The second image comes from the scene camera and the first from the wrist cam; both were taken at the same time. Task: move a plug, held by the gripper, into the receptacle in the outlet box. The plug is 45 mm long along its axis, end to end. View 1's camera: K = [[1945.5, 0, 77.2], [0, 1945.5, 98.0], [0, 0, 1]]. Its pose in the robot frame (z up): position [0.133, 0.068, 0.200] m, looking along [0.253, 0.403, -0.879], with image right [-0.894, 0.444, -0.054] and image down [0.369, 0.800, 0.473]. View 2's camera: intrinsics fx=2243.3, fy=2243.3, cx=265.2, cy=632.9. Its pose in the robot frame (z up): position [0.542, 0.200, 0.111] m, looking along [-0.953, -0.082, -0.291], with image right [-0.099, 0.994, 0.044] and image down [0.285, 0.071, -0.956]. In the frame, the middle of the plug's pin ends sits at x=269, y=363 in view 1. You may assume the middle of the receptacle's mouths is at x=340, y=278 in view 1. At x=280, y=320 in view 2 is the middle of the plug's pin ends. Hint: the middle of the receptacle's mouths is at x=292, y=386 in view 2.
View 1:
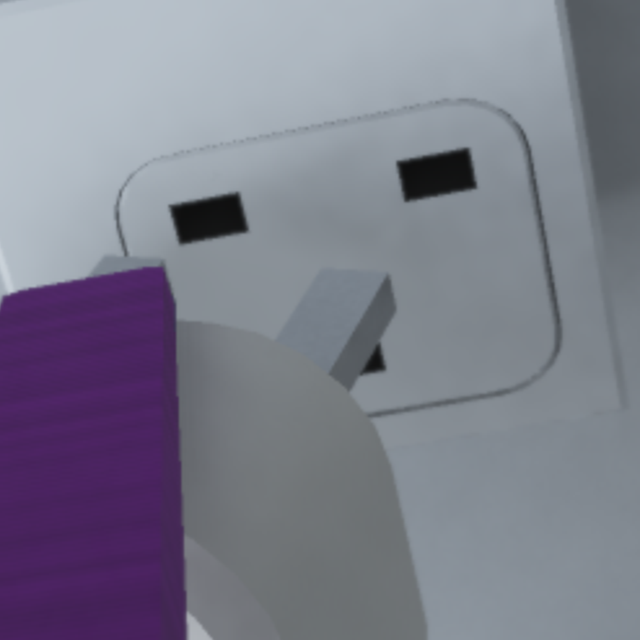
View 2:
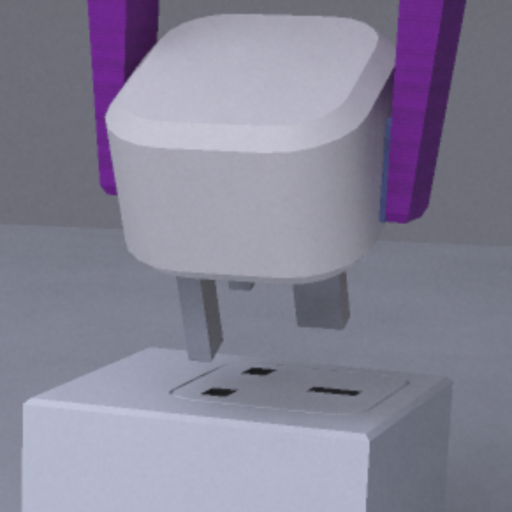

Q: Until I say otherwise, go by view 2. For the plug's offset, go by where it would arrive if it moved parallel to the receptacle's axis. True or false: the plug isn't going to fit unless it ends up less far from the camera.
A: False
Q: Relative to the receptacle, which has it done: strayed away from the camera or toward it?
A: toward
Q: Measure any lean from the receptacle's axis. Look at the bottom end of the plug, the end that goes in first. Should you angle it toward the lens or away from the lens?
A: toward
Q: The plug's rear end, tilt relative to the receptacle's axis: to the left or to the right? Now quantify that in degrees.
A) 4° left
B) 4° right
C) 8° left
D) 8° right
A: C
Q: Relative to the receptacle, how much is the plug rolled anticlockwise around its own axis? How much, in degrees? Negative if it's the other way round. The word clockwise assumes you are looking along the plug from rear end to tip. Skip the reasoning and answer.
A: 0
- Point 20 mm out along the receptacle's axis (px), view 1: x=355, y=403
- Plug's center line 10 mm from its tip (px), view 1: x=226, y=430
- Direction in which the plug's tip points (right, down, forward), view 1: [0.45, -0.49, 0.74]
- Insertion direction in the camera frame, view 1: [0.05, -0.47, 0.88]
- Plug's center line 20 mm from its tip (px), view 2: x=268, y=214
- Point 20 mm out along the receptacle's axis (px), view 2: x=297, y=269
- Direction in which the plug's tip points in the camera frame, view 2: [0.10, 0.77, 0.63]
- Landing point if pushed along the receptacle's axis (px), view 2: x=277, y=394
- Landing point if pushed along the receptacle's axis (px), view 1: x=264, y=289
